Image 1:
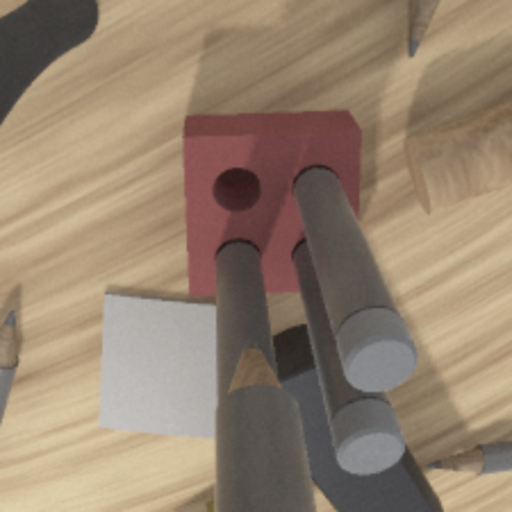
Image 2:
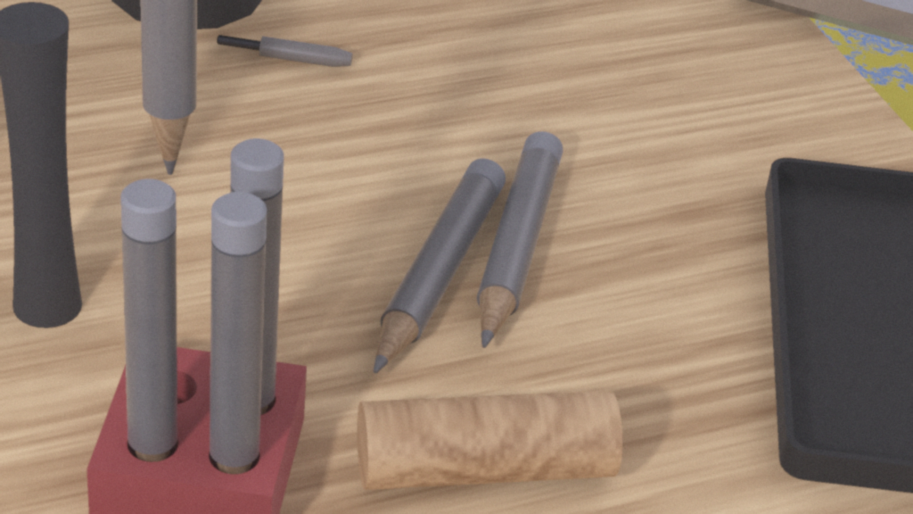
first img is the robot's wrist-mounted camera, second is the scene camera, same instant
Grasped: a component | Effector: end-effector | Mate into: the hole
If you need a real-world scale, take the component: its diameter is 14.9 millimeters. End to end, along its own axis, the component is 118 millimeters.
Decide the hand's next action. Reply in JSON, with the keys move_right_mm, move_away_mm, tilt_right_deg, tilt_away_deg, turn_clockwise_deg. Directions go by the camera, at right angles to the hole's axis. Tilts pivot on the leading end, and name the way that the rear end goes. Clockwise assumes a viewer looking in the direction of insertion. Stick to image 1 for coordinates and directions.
{"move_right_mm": 0.0, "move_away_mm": 0.2, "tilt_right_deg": 0, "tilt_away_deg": 0, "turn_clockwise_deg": 0}
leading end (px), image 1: (250, 340)
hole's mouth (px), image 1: (237, 190)
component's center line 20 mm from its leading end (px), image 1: (256, 400)
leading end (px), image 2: (170, 173)
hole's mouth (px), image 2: (171, 387)
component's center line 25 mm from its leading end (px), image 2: (169, 102)
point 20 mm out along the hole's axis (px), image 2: (171, 339)
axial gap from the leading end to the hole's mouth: 83.9 mm
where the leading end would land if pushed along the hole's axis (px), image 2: (172, 386)
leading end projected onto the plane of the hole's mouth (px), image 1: (237, 189)
